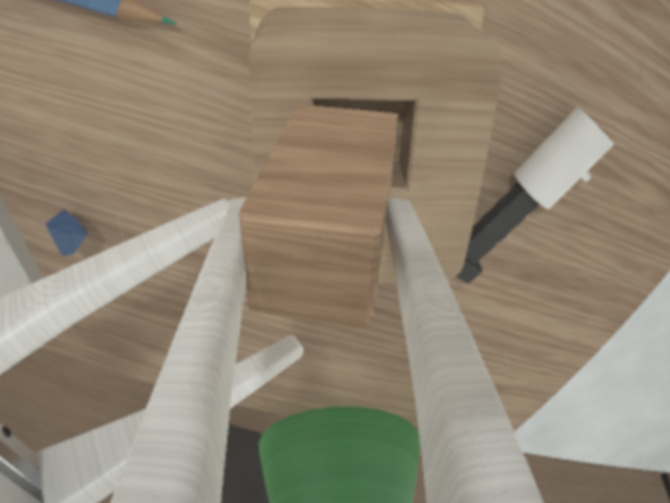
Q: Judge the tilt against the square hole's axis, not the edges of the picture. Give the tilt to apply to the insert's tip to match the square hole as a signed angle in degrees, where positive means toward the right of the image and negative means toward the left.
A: -11°
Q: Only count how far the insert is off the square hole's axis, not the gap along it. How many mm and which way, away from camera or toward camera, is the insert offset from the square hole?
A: 1.8 mm toward the camera.
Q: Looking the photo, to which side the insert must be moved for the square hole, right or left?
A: Right
